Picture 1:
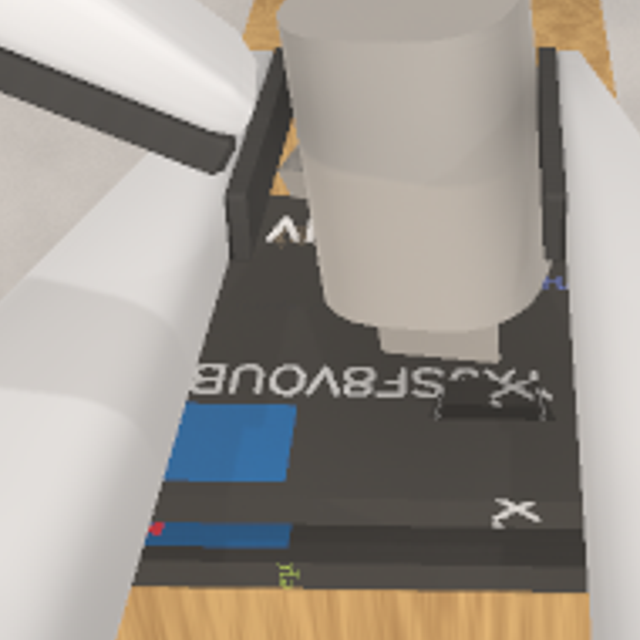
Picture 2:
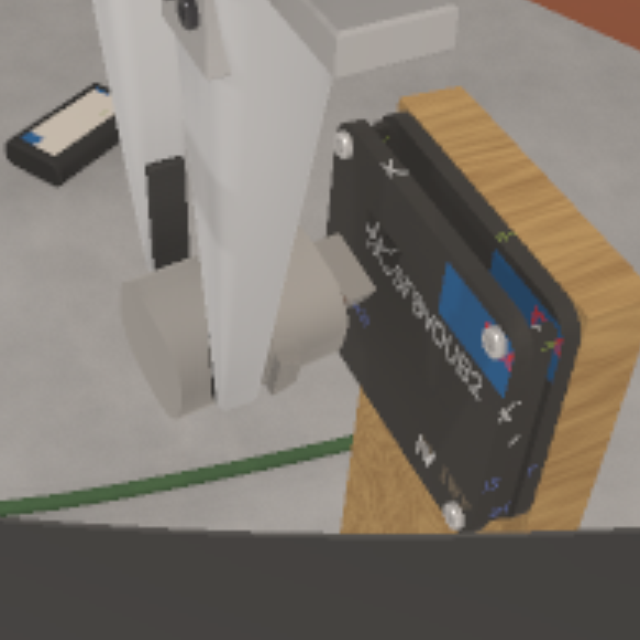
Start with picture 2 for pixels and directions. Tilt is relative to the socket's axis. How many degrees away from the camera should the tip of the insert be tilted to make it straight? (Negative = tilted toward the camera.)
-3°
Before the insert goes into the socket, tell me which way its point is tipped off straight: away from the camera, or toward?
Away
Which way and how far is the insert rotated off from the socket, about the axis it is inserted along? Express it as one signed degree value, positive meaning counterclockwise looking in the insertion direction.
-16°
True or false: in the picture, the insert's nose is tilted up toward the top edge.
True
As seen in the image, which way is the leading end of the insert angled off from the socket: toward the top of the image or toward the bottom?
top
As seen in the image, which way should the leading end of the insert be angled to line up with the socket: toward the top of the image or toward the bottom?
bottom
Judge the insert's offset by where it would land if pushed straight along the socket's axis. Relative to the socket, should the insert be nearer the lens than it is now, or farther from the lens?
Farther
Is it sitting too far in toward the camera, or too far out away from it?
Too far in toward the camera
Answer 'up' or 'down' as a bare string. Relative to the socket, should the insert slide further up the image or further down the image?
up
